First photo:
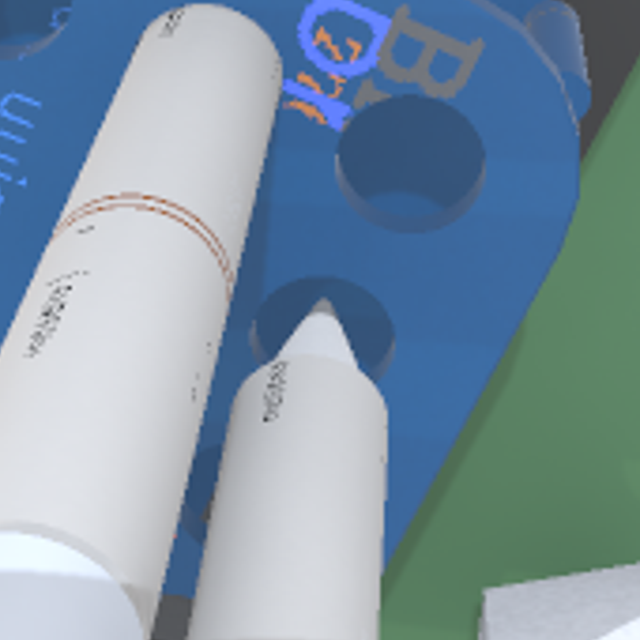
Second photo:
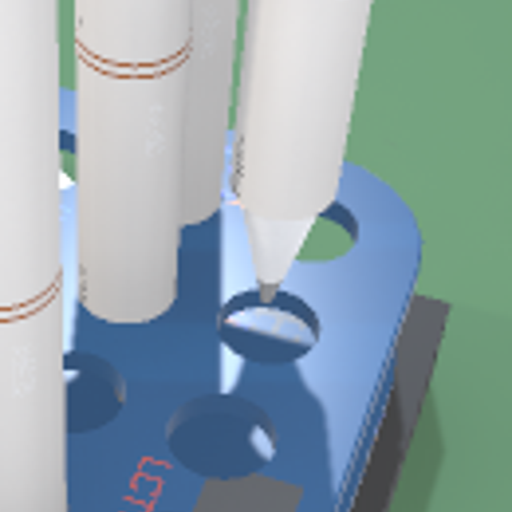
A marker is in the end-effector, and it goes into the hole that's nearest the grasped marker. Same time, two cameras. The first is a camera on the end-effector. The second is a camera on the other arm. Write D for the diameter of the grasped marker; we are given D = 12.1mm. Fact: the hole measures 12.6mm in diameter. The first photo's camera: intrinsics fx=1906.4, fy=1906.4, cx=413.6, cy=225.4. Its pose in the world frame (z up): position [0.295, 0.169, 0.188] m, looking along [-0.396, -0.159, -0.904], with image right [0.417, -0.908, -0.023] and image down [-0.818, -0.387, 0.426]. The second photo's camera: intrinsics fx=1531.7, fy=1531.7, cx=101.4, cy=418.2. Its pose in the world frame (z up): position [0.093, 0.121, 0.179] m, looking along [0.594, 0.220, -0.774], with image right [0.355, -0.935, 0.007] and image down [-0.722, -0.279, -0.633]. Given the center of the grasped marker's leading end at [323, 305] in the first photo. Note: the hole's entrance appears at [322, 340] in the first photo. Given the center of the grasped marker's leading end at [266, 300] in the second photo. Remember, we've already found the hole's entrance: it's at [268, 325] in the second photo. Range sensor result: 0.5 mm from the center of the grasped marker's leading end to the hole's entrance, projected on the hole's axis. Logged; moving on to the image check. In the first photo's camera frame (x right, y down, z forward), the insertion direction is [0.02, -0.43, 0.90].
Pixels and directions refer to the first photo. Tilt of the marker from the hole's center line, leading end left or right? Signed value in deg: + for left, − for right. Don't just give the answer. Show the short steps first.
Leading end at [323, 305]
30 mm back along its center line: [299, 503]
If it were straight, that would be at [296, 500]
The difference has a component of 3.8 px right
At about 14.01 px/mm, that's 3.8 / 14.01 = 0.3 mm
Its back end leans asin(0.3 / 30) = 1° that way, so its leading end points left
Answer: 1
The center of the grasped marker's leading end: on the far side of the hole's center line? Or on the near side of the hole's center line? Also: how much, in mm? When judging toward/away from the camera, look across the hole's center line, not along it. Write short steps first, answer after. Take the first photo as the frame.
The first photo: leading end at [323, 305], hole at [322, 340]
The second photo: leading end at [266, 300], hole at [268, 325]
Let g be the gap along the axis, d the offset away from the first photo's camera, and s the offset to the right in the first photo
s ≈ -0.3 mm
In the first photo it looks -3.0 mm out along the axis: 0.48 g + 0.87 d = -3.0
In the second photo it looks 3.0 mm out along the axis: 0.68 g - 0.73 d + 0.07 s = 3.0
Solving: g = 0.5 mm, d = -3.7 mm
Answer: 3.7 mm to the near side
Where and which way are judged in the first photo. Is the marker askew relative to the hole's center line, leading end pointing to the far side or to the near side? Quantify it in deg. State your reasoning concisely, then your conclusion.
If it were straight, the marker would be seen about 28° from end-on
It's seen about 28° from end-on
Its back end leans 28 - 28 = 0°
Answer: 0 deg
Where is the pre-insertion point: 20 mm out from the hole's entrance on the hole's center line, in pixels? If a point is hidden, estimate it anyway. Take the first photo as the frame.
[305, 465]
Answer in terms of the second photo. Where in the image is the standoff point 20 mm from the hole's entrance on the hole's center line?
[284, 203]
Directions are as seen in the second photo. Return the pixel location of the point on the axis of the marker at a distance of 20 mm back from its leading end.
[283, 177]
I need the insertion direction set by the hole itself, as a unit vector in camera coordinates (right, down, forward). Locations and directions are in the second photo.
[-0.01, 0.63, 0.77]
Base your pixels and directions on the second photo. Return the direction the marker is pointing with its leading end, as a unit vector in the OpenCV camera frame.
[-0.02, 0.63, 0.78]
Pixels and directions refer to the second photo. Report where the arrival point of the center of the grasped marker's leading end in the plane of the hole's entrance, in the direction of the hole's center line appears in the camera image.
[265, 303]
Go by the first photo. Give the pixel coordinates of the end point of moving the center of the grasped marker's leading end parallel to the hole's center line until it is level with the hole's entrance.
[324, 302]
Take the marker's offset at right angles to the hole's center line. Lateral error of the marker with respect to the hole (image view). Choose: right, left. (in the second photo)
Left
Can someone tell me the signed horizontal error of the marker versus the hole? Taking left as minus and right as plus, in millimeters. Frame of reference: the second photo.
-0.7 mm
